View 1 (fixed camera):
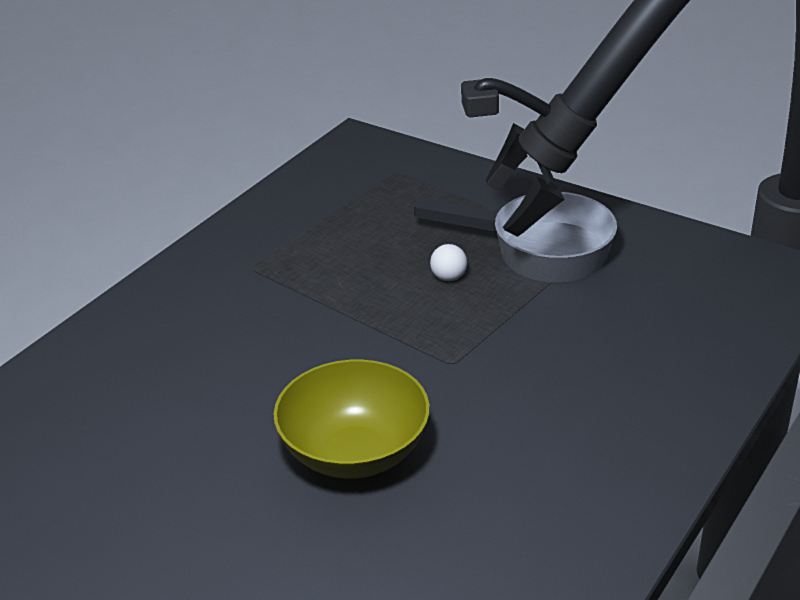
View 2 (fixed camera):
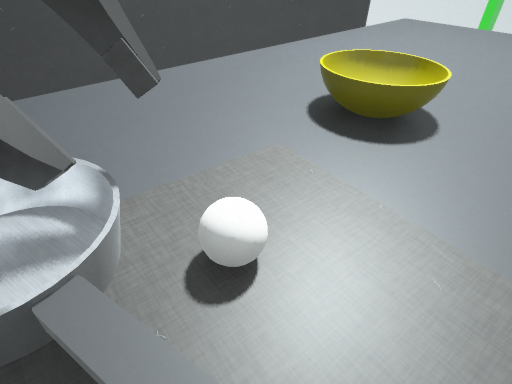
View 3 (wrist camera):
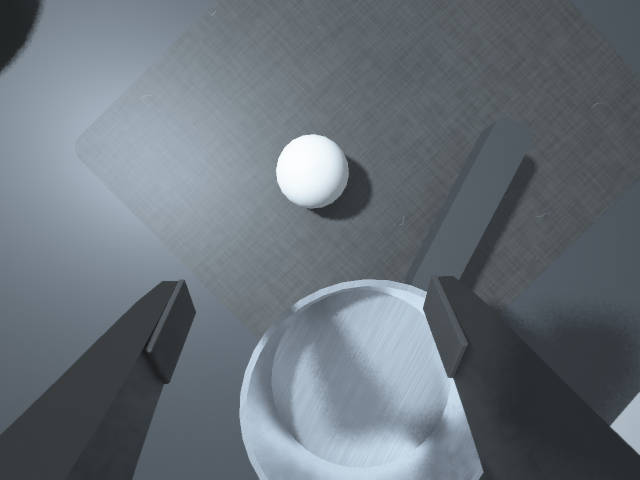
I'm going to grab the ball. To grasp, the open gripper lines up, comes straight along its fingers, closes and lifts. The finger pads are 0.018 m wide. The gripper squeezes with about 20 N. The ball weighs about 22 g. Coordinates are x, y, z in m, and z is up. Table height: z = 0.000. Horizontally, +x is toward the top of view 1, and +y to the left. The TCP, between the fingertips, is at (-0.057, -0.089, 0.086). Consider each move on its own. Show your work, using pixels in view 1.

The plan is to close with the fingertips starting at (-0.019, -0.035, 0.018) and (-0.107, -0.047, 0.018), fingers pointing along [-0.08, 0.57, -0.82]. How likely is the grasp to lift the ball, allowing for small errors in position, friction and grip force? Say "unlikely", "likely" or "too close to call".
Open fingertips: (451, 242) and (464, 287)
Their height above the table: 0.018 m
Way in: clear.
The fingers overlap it by 0.017 m from their tips.
Width at the pads: 0.039 m
Once gripped, the pads press on it about 15° from head-on.
Weight: about 22 g
Center of mass: (448, 262)
The pads can hold that.
Answer: likely

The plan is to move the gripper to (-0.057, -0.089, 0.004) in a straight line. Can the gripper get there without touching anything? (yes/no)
Path of the gripper's tip: (500, 208) to (499, 270)
Height above the table: 0.086 m to 0.004 m
After 0.042 m, a finger hits the pan at (498, 221).
Answer: no
